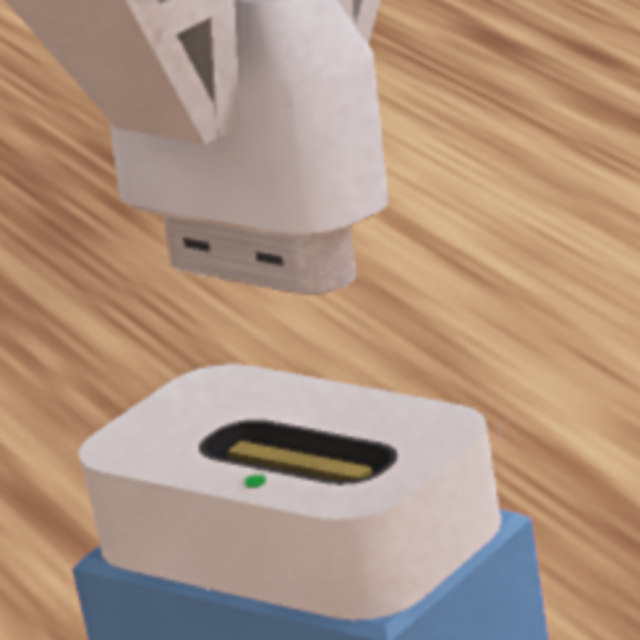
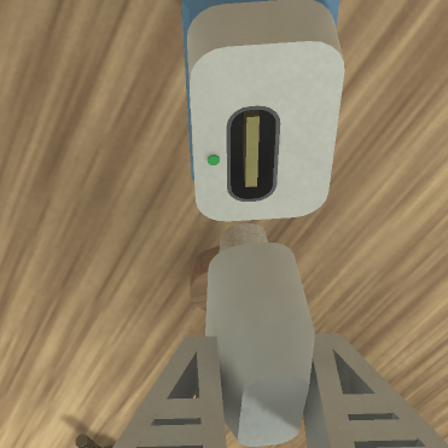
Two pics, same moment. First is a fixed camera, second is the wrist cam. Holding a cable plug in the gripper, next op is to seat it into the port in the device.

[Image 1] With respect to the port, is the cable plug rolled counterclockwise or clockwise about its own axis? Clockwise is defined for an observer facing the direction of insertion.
clockwise

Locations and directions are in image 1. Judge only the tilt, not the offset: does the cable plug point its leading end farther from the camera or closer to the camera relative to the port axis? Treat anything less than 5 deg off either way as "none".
none

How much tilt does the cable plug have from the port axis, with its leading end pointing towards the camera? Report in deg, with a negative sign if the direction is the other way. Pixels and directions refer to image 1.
+4

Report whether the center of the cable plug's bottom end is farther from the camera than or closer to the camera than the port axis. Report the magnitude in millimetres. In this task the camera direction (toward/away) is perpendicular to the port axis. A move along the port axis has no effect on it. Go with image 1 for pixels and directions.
closer, 4.6 mm

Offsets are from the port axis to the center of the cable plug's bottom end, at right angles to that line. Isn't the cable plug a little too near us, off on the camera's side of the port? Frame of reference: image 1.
Yes

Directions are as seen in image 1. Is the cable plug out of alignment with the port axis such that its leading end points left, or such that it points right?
left

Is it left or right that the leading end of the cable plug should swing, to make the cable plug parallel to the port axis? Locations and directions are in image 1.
right
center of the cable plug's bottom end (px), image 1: [262, 271]
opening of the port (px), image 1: [297, 451]
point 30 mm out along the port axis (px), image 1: [240, 148]
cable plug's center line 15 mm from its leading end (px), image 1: [241, 105]
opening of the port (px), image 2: [252, 156]
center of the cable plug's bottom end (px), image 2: [239, 265]
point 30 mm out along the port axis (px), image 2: [270, 304]
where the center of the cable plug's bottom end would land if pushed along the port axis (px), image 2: [230, 171]
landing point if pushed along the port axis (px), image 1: [300, 474]

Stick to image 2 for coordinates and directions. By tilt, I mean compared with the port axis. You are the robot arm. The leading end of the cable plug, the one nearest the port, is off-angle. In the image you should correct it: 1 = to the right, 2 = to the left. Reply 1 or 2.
1

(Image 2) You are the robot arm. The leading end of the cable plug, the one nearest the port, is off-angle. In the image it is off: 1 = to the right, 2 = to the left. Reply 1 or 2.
2

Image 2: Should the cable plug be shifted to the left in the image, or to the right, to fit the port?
It should be shifted to the right.

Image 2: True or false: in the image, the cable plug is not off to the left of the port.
False
